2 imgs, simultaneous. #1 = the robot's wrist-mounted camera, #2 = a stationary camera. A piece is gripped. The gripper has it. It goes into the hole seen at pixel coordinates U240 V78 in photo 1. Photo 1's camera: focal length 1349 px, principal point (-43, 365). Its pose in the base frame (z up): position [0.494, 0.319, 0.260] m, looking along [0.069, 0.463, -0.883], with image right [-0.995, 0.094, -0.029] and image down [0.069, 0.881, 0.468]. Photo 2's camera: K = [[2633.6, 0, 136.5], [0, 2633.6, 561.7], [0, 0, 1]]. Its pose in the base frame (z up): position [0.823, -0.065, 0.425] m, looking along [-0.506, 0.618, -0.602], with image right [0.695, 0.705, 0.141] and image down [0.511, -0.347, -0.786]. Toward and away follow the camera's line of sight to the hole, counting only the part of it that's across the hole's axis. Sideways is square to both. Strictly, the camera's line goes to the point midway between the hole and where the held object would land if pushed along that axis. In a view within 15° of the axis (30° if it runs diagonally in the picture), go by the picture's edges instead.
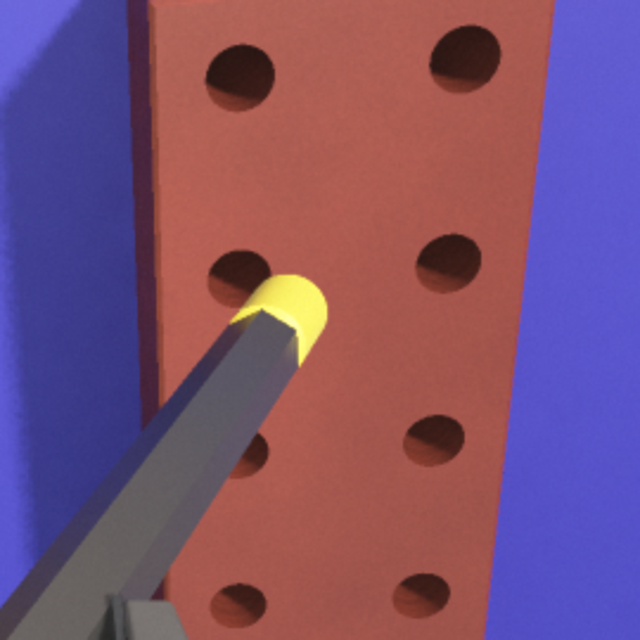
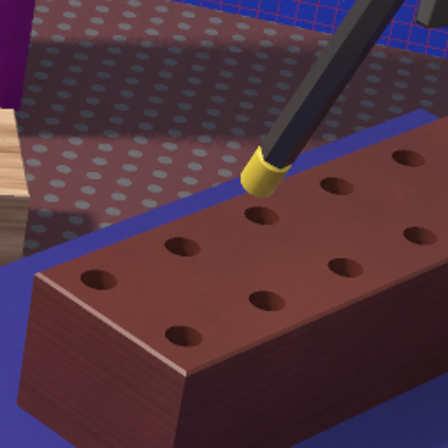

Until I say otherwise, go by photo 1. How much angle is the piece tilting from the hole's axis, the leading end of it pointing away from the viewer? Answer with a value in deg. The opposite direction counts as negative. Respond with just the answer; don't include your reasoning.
15
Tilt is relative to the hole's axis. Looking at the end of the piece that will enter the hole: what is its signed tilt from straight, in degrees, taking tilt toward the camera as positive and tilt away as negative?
-15°
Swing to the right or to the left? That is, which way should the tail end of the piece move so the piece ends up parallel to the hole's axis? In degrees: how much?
right, 20 degrees
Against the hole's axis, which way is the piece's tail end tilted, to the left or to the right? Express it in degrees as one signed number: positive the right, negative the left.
-20
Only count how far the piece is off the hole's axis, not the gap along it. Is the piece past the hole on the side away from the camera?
Yes
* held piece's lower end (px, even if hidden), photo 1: (290, 307)
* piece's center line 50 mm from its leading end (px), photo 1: (156, 494)
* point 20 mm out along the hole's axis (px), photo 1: (264, 122)
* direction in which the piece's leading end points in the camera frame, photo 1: [0.45, -0.38, 0.81]
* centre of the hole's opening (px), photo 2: (183, 336)
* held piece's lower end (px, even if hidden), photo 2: (255, 184)
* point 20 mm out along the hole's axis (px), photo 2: (196, 268)
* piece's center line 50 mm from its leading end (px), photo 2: (340, 59)
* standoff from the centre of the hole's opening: 38.6 mm
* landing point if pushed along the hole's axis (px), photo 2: (230, 315)
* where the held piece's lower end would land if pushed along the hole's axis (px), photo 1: (241, 195)
